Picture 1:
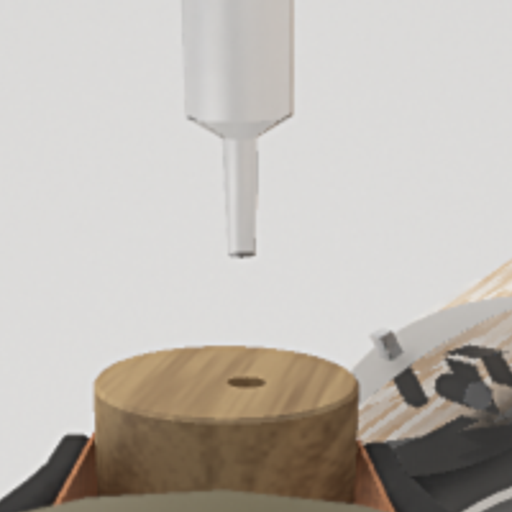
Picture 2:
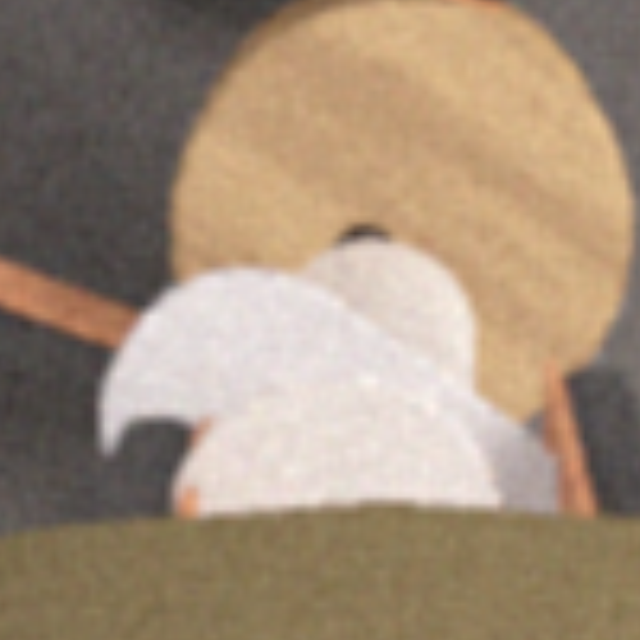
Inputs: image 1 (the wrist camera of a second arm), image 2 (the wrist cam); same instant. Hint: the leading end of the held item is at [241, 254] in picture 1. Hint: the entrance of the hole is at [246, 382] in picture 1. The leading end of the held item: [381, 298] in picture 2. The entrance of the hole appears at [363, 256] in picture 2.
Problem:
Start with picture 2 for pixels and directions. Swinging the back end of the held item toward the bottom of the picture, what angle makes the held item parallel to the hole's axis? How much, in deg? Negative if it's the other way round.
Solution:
+3

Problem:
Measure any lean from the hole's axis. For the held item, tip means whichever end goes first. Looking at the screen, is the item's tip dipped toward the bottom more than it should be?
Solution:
Yes

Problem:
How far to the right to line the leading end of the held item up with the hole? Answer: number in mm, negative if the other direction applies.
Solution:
-2

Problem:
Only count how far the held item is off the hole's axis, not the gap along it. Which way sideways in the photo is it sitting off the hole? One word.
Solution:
right

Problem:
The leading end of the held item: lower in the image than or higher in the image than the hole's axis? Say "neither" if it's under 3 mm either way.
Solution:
neither

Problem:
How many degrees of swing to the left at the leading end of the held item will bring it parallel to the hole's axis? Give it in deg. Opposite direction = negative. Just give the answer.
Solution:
+2
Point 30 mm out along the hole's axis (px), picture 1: [248, 188]
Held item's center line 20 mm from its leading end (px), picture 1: [239, 118]
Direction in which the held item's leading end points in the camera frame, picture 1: [0.03, 0.92, 0.40]
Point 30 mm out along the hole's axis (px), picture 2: [360, 327]
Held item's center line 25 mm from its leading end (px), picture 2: [371, 352]
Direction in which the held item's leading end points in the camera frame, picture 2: [0.02, -0.23, 0.97]
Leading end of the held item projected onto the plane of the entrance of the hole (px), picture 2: [381, 253]
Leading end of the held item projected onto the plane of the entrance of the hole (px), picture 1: [240, 379]
